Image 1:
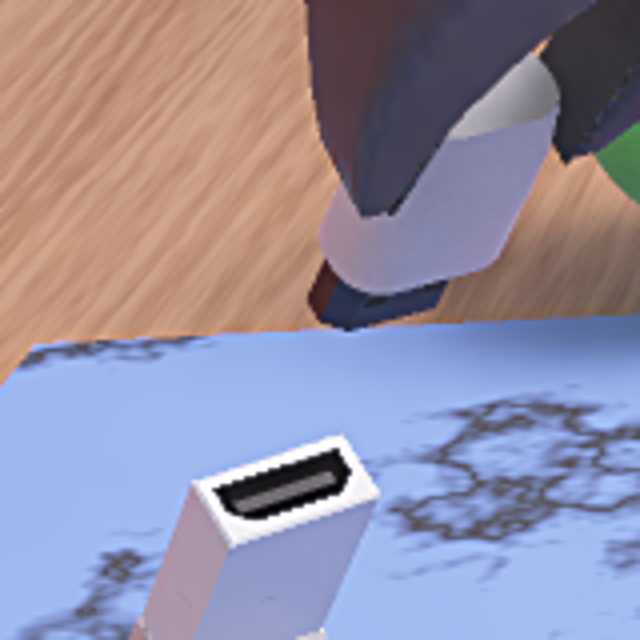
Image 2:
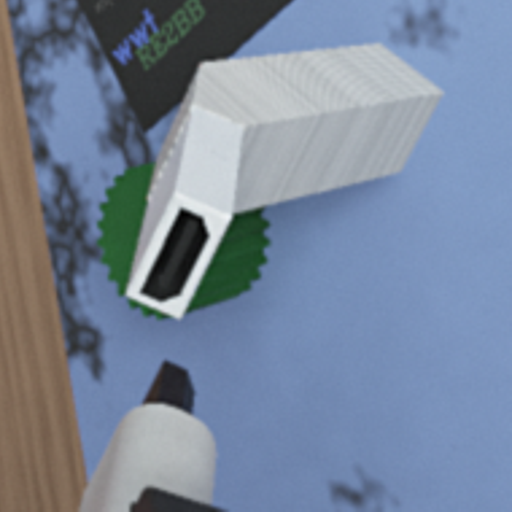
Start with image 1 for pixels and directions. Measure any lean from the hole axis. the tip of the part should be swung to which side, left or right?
right

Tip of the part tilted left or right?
Left

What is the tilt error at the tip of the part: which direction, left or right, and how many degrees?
Left, 1.7°

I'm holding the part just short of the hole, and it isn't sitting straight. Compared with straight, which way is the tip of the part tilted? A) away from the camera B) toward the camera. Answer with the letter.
B

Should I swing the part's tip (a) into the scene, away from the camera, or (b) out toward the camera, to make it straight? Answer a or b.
a

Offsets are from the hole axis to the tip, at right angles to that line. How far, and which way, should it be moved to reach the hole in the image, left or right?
1 mm left
